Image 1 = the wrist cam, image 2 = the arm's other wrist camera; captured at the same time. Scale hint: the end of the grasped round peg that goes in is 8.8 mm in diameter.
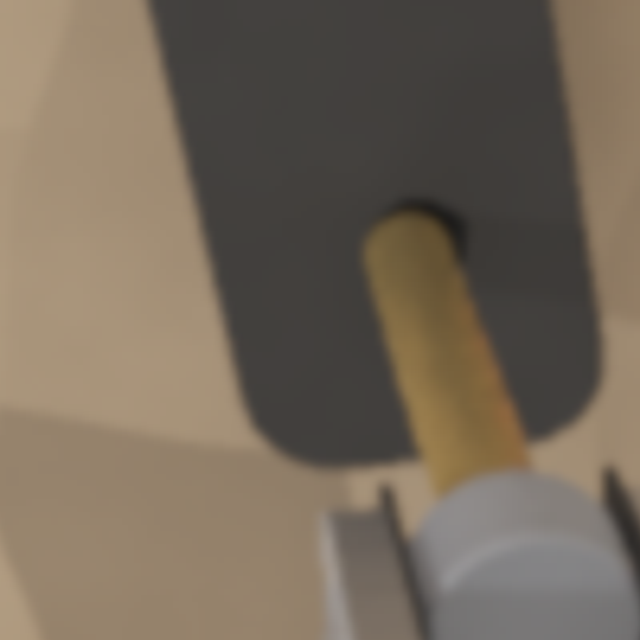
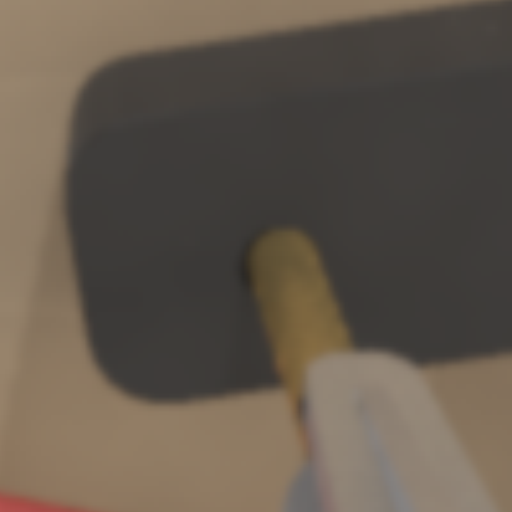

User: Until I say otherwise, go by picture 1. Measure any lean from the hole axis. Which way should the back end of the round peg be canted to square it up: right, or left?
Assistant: It should be canted left.

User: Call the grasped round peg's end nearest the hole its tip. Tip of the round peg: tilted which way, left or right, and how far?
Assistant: 8° to the left

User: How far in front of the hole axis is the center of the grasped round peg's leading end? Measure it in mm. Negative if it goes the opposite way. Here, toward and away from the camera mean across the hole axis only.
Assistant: 0.0

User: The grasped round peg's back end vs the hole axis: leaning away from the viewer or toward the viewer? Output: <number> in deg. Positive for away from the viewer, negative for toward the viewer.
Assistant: -3
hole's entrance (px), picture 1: [421, 245]
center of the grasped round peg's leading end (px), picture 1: [406, 253]
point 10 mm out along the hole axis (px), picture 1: [421, 289]
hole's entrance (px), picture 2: [279, 267]
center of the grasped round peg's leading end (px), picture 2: [281, 260]
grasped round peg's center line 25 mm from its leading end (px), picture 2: [311, 346]
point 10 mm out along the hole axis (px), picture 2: [287, 289]
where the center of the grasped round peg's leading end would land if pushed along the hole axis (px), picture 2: [280, 256]
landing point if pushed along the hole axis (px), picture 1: [407, 245]

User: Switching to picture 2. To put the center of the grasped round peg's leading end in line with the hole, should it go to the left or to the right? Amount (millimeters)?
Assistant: left, 0.5 mm
